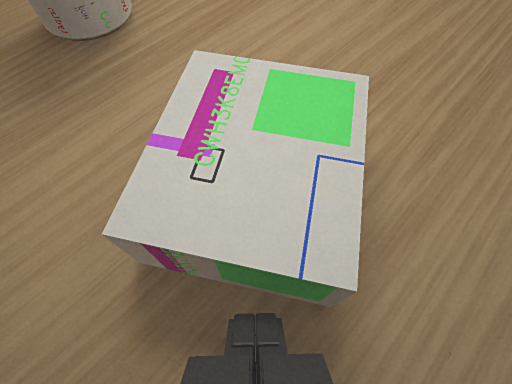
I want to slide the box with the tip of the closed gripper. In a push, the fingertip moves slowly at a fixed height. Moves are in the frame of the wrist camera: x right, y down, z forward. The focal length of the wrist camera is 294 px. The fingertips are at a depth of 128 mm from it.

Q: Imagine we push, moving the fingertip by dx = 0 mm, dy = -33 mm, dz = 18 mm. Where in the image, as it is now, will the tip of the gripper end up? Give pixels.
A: (255, 250)

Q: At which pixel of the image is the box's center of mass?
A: (256, 166)

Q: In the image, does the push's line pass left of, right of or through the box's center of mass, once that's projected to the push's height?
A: Through it

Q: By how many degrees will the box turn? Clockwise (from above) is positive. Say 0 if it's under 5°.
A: 0
